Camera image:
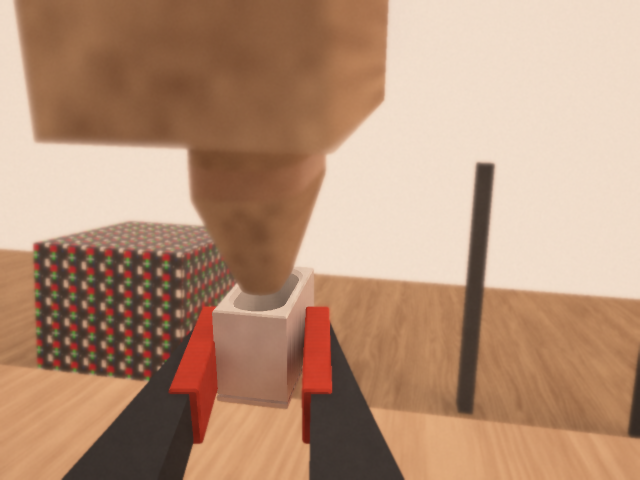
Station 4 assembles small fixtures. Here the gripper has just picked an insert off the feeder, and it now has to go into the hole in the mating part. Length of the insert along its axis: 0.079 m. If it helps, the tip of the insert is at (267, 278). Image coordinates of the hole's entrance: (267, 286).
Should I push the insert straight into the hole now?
No. Move the insert 63.2 mm further from the camera. Then push it straight in.
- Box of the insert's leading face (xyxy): [241, 263, 292, 295]
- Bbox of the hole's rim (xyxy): [233, 267, 298, 309]
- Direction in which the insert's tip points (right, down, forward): [-0.01, 0.95, 0.31]
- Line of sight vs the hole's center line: 67°
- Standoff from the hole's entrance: 27.7 mm
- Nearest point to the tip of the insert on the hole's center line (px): (265, 175)
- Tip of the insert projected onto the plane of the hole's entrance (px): (271, 460)
